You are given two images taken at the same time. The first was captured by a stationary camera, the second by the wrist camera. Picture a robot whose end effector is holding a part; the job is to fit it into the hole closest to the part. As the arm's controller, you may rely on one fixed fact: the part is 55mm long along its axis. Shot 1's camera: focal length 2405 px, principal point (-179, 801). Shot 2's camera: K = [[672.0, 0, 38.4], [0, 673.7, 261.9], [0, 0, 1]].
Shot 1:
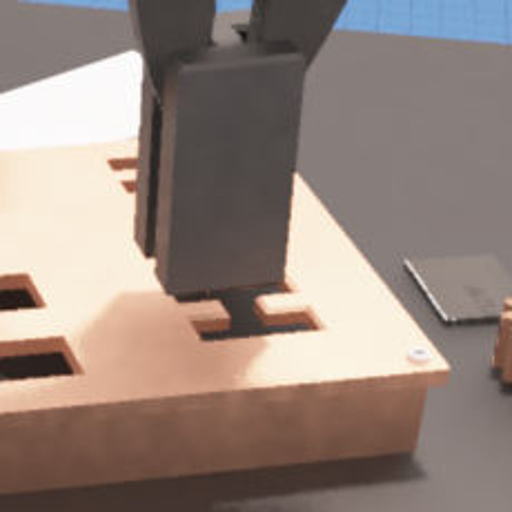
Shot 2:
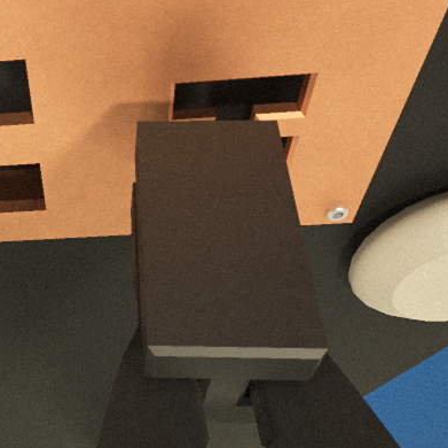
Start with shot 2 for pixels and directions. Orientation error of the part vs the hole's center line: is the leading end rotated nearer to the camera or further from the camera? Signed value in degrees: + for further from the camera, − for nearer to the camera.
1
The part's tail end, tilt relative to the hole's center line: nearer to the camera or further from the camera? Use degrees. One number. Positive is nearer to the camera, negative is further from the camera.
1
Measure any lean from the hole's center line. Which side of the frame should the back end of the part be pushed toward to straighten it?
Right
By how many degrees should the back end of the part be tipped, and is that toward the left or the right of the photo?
2°, toward the right.
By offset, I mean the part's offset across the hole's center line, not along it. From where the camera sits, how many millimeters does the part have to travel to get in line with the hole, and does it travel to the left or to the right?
9.4 mm, to the right
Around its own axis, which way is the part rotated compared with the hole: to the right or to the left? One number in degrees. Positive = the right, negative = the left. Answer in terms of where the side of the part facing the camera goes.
2
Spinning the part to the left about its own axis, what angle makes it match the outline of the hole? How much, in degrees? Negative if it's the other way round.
2
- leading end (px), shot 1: (207, 264)
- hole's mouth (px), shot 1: (243, 304)
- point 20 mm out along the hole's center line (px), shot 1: (254, 226)
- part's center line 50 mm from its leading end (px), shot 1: (222, 57)
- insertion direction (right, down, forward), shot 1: [-0.01, 0.76, 0.65]
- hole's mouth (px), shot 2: (234, 131)
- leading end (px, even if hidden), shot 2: (197, 165)
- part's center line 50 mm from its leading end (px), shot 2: (220, 366)
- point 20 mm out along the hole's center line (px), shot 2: (249, 196)
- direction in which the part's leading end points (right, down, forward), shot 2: [0.05, -0.81, 0.59]
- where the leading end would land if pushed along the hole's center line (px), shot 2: (191, 131)
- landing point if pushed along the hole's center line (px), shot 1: (202, 306)
